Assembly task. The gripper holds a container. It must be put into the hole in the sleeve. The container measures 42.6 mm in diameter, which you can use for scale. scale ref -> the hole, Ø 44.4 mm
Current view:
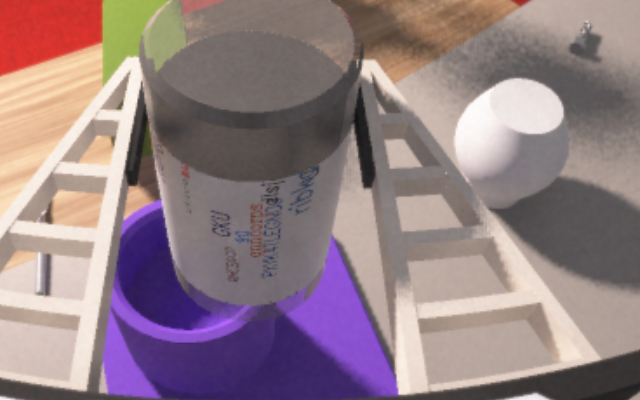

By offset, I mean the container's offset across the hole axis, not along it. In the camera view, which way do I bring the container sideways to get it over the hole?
To the left
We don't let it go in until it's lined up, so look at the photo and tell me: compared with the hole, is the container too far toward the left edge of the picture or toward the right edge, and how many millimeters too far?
Toward the right edge, 18 mm
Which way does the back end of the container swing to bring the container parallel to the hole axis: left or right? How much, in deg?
Left, 1°
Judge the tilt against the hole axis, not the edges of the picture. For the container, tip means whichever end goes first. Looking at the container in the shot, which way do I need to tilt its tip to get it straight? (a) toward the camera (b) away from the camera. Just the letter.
a
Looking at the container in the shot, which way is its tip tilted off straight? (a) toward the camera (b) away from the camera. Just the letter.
b
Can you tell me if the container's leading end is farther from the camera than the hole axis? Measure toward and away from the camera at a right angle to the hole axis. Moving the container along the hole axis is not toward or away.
No
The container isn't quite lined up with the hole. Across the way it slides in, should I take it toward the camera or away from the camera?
away
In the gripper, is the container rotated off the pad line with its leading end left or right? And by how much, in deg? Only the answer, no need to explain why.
0°
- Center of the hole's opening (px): (187, 264)
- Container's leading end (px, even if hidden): (249, 257)
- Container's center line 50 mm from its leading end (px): (250, 151)
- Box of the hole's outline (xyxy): [116, 208, 259, 327]
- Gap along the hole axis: 16 mm
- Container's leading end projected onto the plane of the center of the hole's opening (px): (249, 282)
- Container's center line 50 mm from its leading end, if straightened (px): (247, 147)
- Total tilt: 2°
